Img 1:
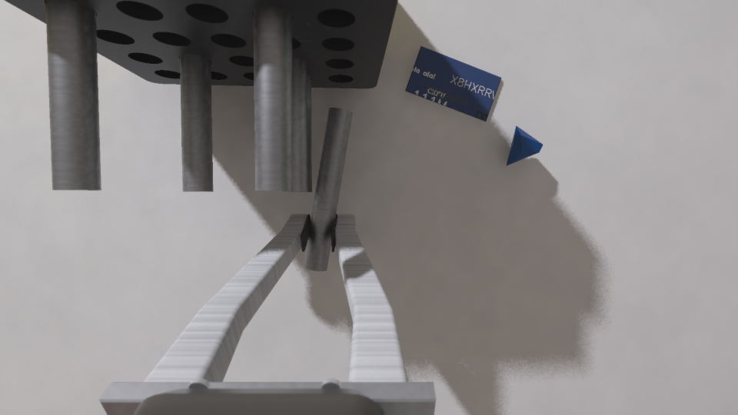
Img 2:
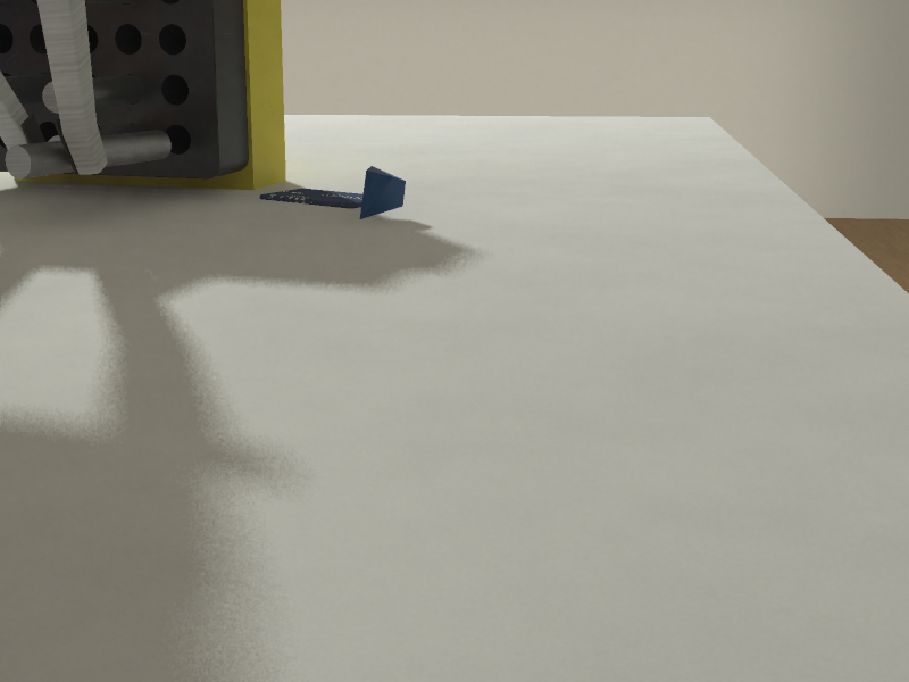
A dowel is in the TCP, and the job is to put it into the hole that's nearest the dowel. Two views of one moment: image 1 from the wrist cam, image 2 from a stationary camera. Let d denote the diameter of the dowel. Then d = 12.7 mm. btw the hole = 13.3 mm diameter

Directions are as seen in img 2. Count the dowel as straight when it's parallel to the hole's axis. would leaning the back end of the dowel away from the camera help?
no

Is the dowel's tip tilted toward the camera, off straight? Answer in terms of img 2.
Yes.

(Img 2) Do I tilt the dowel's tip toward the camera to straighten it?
No.

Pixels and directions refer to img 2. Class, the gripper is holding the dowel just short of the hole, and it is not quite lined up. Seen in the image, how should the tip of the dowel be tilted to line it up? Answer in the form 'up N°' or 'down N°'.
up 2°

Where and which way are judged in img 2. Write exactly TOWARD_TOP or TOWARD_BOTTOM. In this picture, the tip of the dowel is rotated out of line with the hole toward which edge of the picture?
TOWARD_BOTTOM

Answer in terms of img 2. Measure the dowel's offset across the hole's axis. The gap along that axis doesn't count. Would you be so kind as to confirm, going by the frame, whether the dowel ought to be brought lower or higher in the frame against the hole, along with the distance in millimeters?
Higher, 0.8 mm

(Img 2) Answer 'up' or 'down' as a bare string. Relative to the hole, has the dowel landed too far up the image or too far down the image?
down
